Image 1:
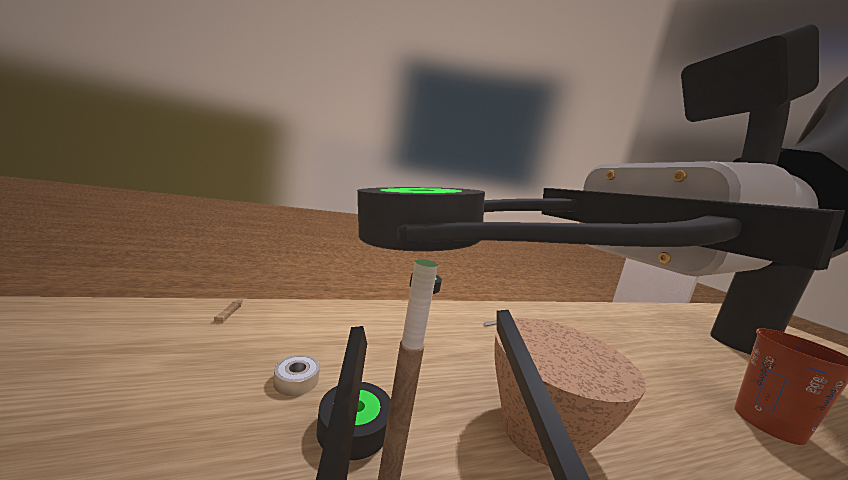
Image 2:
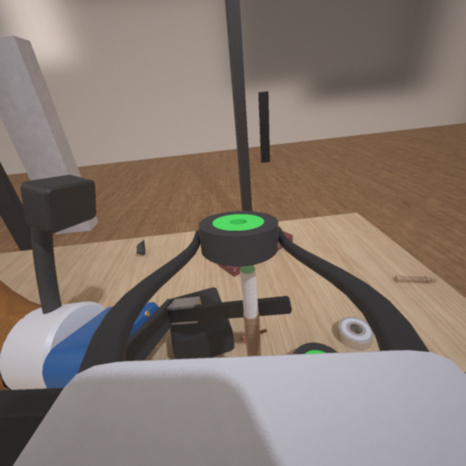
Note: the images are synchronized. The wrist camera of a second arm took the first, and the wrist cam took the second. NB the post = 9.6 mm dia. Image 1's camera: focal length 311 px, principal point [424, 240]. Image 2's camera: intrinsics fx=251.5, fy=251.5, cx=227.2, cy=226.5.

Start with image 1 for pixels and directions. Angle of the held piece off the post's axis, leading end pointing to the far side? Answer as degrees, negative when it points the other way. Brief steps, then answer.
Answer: If it were straight, the held piece would be seen about 78° from end-on
It's seen about 78° from end-on
Its top leans 78 - 78 = 0°
Answer: 0
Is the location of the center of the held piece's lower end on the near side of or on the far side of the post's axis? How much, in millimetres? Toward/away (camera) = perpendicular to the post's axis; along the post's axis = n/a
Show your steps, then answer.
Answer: Image 1: leading end at [420, 236], post at [426, 263]
Image 2: leading end at [239, 249], post at [247, 269]
Let g be the gap along the axis, d the offset away from image 1's camera, and s the offset to the right in image 1
s ≈ -4.0 mm
In image 1 it looks 9.6 mm out along the axis: 0.96 g + 0.29 d = 9.6
In image 2 it looks -4.2 mm across the axis (right is positive): 0.96 d - 0.29 s = -4.2
Solving: g = 11.7 mm, d = -5.6 mm
Answer: Near side, 5.6 mm
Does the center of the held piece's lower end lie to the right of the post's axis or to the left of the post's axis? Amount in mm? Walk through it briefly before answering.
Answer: Leading end at [420, 236], post at [426, 263]
Gap along the axis ≈ 11.7 mm
Pushed straight on, it lands at [415, 265]
Its miss has a component of 10.0 px left
Scale that way ≈ 2.47 px/mm
Offset = 10.0 / 2.47 = 4.0 mm
Answer: Left, 4.0 mm
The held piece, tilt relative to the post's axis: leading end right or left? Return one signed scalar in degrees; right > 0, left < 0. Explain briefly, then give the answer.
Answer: Leading end at [420, 236]
10 mm back along its center line: [420, 211]
If it were straight, that would be at [424, 211]
The difference has a component of 3.9 px left
At about 2.62 px/mm, that's 3.9 / 2.62 = 1.5 mm
Its top leans asin(1.5 / 10) = 9° that way, so its leading end points right
Answer: 9
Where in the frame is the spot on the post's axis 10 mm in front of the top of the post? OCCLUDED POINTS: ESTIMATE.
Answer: [430, 239]
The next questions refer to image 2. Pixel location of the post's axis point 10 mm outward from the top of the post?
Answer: [246, 255]
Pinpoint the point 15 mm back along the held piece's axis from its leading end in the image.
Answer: [238, 226]
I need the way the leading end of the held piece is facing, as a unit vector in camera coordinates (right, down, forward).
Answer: [0.05, 0.94, 0.33]
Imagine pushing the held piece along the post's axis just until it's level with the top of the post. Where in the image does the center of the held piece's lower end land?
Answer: [240, 264]
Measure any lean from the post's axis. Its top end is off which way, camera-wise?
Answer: Away from the camera.
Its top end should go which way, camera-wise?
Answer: Toward the camera.
